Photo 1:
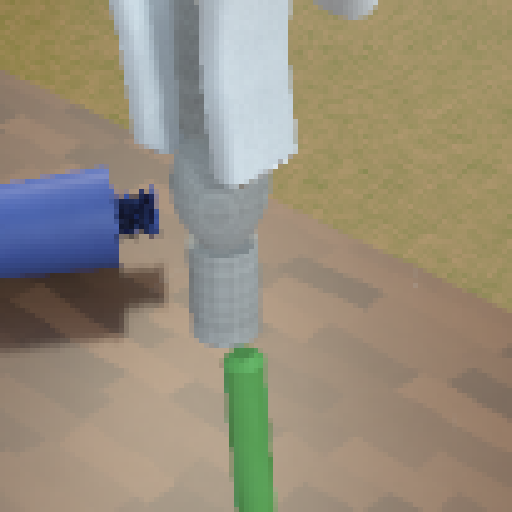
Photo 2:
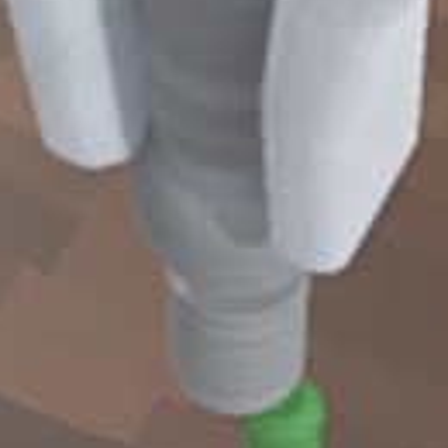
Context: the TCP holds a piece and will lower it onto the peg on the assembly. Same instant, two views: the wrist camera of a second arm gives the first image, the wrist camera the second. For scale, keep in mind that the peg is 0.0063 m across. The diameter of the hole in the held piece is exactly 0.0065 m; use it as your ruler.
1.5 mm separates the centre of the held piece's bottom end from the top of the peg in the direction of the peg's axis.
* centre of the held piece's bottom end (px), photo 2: (237, 357)
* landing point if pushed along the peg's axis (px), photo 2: (238, 366)
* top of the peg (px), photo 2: (282, 399)
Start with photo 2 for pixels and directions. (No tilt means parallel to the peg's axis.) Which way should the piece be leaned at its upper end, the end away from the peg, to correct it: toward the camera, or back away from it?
Toward the camera
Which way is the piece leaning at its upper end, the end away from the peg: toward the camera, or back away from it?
Back away from it
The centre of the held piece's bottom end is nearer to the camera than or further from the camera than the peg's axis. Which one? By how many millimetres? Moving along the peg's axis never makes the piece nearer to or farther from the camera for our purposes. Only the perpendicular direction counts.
further, 3.0 mm
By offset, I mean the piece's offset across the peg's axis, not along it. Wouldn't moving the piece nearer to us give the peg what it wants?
Yes
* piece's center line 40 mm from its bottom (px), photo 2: (235, 37)
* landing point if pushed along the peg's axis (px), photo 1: (227, 337)
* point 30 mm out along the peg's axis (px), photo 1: (229, 176)
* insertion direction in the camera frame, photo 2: [-0.10, 0.41, 0.91]
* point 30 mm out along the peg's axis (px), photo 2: (283, 207)
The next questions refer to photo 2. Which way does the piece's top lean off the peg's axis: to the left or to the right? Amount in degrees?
right, 1°
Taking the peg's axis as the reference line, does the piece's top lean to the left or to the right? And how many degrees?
right, 1°
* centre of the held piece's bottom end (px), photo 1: (226, 329)
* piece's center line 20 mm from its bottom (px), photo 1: (221, 211)
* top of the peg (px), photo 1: (243, 352)
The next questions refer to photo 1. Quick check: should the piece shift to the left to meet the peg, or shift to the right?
It should shift to the right.
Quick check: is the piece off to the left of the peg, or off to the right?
It's off to the left.
